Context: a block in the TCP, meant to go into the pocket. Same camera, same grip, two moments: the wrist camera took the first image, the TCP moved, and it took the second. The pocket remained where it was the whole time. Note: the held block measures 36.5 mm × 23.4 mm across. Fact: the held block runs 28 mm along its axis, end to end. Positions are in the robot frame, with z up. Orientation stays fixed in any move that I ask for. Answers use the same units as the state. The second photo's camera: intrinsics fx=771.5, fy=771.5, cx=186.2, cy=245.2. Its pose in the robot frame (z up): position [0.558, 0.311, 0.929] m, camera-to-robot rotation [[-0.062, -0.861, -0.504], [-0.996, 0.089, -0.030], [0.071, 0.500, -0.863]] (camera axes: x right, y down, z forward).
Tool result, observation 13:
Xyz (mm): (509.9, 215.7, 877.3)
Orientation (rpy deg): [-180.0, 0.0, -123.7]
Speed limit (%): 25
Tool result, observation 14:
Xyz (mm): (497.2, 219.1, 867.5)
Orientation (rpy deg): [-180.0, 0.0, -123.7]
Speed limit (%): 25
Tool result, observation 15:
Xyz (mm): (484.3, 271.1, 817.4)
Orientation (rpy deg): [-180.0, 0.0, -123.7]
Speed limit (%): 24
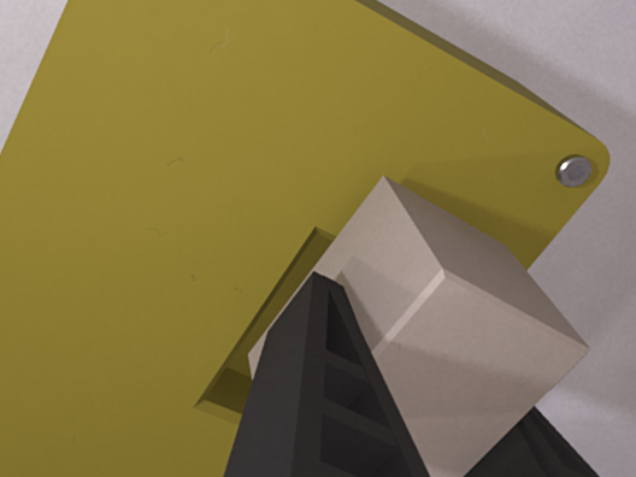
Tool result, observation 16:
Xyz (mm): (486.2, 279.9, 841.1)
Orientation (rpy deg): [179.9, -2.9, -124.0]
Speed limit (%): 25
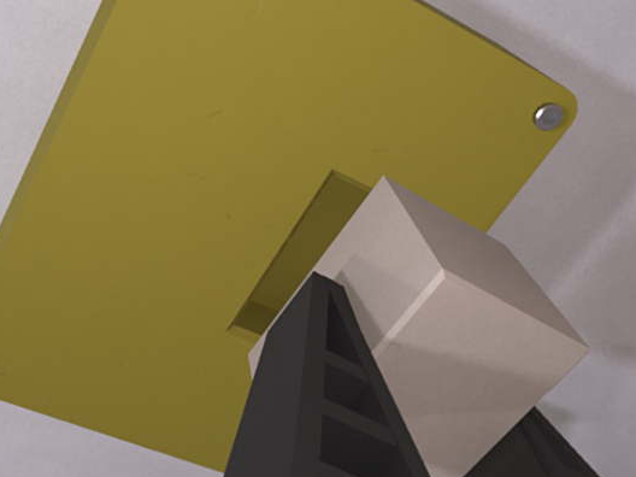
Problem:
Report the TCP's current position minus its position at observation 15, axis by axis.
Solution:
(1.9, 8.8, 23.7)
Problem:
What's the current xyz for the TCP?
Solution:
(486.2, 279.9, 841.1)
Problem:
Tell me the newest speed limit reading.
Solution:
25%
